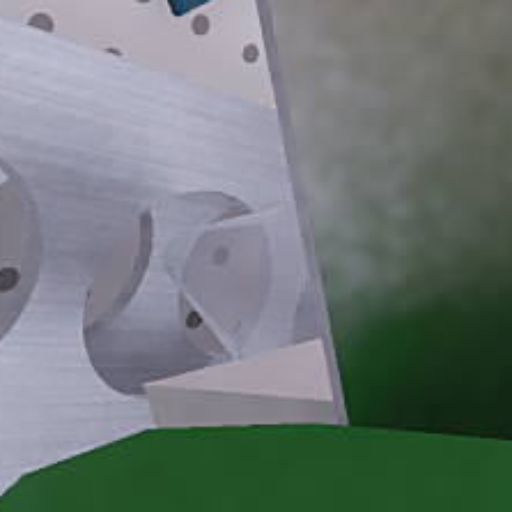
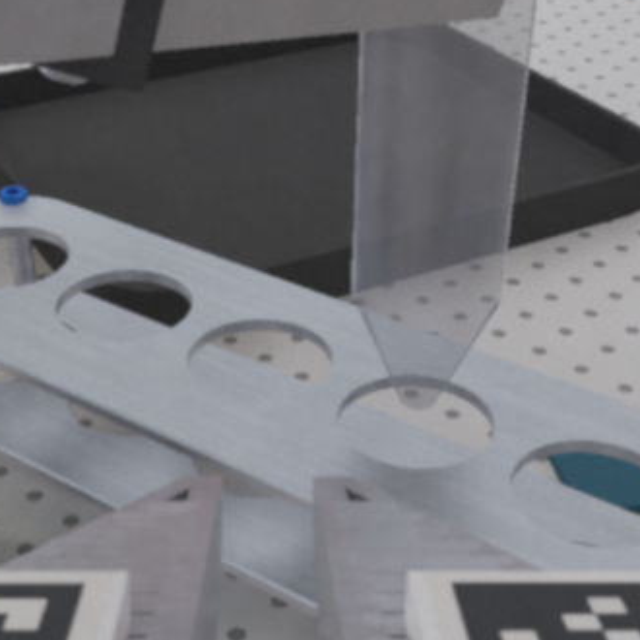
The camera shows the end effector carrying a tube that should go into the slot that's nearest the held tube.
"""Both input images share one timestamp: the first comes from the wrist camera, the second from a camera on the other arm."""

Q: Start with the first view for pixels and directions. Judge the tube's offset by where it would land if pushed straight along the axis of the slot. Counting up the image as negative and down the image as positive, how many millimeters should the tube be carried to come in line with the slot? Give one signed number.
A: +4.3 mm

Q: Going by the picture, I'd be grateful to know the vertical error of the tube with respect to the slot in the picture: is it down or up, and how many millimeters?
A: Up, 4.3 mm

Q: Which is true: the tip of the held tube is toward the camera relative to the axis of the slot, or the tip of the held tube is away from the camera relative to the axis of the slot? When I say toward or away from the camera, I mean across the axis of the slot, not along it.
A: Toward

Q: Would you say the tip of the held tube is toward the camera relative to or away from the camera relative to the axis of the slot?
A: Toward
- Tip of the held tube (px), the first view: (183, 253)
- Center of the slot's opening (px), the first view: (187, 294)
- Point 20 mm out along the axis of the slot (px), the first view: (323, 335)
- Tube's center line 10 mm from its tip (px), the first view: (250, 273)
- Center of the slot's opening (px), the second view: (415, 419)
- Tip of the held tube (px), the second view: (417, 399)
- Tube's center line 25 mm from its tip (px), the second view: (428, 262)
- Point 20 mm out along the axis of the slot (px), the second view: (424, 310)
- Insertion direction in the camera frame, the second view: [0.01, 0.79, 0.62]
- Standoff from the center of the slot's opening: 0.2 mm
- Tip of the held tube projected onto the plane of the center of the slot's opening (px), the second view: (417, 400)
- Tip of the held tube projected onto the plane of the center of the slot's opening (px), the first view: (182, 253)
